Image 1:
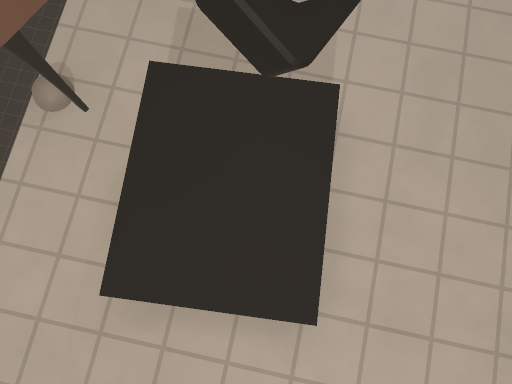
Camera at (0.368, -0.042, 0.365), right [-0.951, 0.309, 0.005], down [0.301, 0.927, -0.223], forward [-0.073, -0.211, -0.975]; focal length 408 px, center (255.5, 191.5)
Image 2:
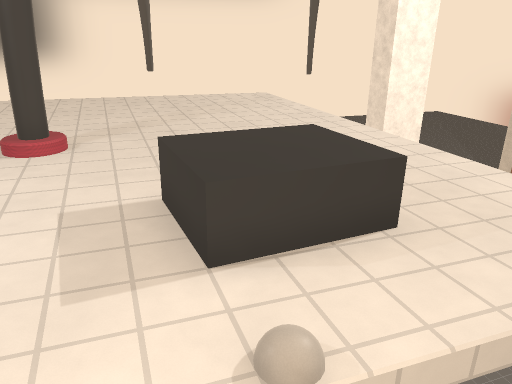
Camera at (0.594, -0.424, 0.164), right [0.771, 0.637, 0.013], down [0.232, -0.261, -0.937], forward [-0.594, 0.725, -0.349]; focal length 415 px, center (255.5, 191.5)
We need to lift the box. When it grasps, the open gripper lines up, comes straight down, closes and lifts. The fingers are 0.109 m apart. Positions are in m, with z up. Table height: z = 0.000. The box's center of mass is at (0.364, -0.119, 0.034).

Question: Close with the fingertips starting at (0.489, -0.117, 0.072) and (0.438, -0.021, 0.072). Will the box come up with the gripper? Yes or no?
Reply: No
